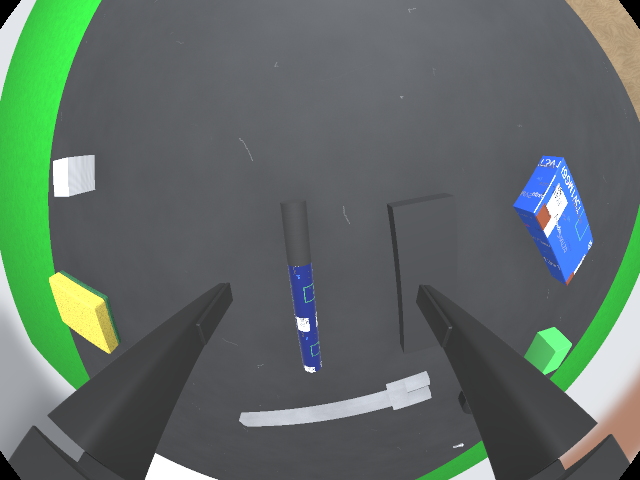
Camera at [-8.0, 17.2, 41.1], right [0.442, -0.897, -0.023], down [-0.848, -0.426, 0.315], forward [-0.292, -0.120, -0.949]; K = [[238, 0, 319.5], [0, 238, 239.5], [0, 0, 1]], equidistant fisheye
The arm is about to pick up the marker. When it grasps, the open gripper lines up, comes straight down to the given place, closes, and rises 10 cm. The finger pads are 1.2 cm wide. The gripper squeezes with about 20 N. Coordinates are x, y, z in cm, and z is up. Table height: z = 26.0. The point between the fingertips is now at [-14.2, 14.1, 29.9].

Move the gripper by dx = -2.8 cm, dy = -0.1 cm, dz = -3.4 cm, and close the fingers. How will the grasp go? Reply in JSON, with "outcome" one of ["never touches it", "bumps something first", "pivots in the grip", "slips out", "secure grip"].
{"outcome": "secure grip"}

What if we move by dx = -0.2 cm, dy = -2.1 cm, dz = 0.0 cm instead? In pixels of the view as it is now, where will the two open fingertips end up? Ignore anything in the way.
[263, 309] and [440, 307]
